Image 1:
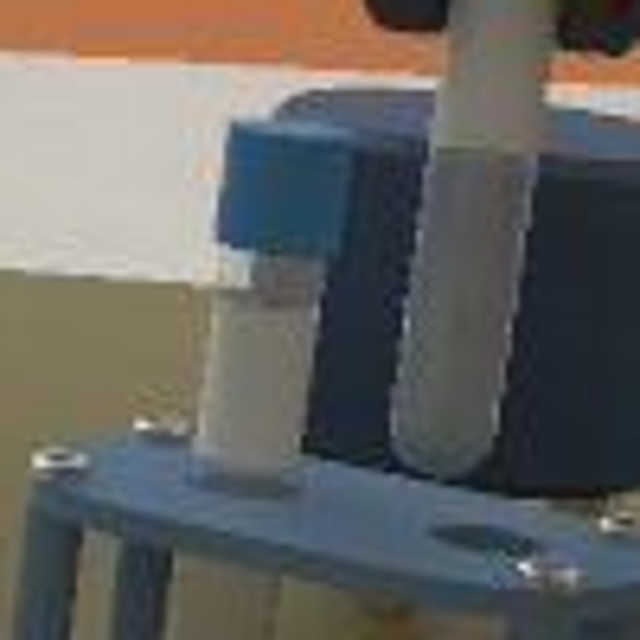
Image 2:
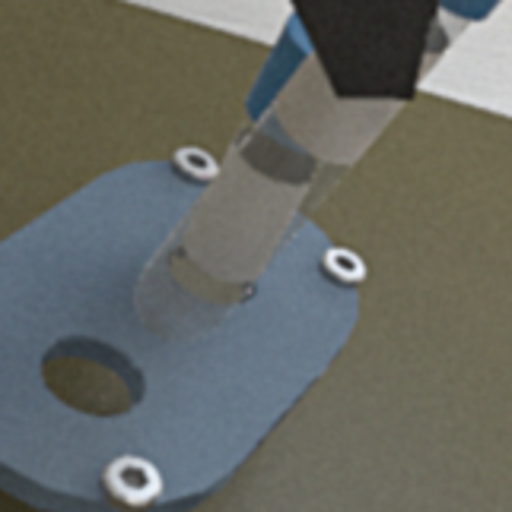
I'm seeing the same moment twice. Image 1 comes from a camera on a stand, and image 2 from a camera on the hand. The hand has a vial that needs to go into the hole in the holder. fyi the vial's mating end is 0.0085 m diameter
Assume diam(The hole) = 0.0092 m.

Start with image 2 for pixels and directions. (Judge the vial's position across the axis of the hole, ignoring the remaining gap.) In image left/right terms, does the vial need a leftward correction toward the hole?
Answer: Yes
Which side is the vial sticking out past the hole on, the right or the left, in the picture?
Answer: right
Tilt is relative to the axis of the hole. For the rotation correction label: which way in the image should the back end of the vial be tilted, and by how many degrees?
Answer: Left, 9°
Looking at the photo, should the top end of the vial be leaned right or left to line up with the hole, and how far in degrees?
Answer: Left, 9°
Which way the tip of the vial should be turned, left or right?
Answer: It should be turned to the right.
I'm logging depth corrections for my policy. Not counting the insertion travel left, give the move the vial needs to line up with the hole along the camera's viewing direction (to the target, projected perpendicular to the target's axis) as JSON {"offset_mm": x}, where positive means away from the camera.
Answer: {"offset_mm": -5.3}
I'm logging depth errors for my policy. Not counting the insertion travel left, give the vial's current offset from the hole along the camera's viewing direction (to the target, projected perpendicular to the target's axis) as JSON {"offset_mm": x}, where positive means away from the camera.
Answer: {"offset_mm": 5.3}
